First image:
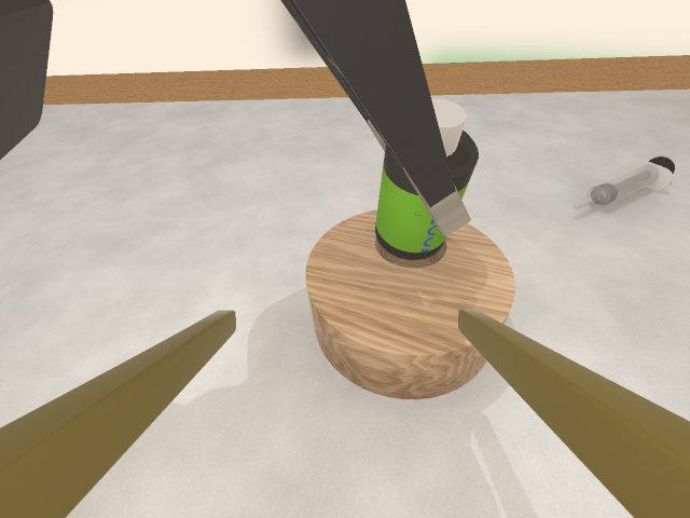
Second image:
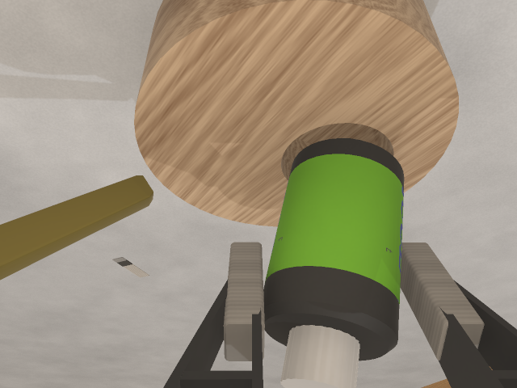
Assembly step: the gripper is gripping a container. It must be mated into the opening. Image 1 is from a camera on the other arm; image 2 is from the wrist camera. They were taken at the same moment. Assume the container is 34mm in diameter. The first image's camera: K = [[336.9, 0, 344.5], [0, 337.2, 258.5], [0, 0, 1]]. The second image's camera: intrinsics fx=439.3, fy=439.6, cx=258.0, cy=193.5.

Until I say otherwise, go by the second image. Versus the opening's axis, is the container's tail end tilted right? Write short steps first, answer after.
Leading end at (346, 172)
50 mm back along its center line: (325, 327)
If it were straight, that would be at (371, 332)
The difference has a component of 44.7 px left
At about 4.13 px/mm, that's 44.7 / 4.13 = 10.8 mm
Its tail end leans asin(10.8 / 50) = 12° that way, so its leading end points right
Answer: no

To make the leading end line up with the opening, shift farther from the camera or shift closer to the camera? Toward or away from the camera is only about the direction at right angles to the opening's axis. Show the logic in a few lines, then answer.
The second image: leading end at (346, 172), opening at (336, 162)
The first image: leading end at (409, 234), opening at (410, 243)
Let g be the gap along the axis, d the offset away from the second image's camera, and s the offset to the right in the second image
s ≈ 2.6 mm
In the second image it looks 3.4 mm out along the axis: 0.78 g + 0.63 d - 0.01 s = 3.4
In the first image it looks -1.1 mm across the axis (right is positive): 0.76 d - 0.65 s = -1.1
Solving: g = 3.8 mm, d = 0.8 mm
Answer: closer

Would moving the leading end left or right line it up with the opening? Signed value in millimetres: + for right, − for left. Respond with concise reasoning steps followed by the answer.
Leading end at (346, 172), opening at (336, 162)
Gap along the axis ≈ 3.8 mm
Pushed straight in, it lands at (345, 162)
Its miss has a component of 8.5 px right
Scale that way ≈ 3.23 px/mm
Offset = 8.5 / 3.23 = 2.6 mm
Answer: -2.6

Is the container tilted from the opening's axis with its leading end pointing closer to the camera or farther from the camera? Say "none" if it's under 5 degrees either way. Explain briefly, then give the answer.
If it were straight, the container would be seen about 53° from end-on
It's seen about 50° from end-on
Its tail end leans 53 - 50 = 3° closer to the camera, so its leading end points farther from the camera
Answer: none
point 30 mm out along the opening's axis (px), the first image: (416, 190)
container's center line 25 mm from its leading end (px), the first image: (418, 197)
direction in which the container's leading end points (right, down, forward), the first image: [-0.01, 0.57, 0.82]
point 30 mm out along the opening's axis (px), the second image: (348, 246)
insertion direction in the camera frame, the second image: [-0.01, -0.81, 0.58]
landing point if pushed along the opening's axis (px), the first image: (408, 239)

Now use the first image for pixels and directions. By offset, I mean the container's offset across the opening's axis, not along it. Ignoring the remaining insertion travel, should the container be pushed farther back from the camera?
No.
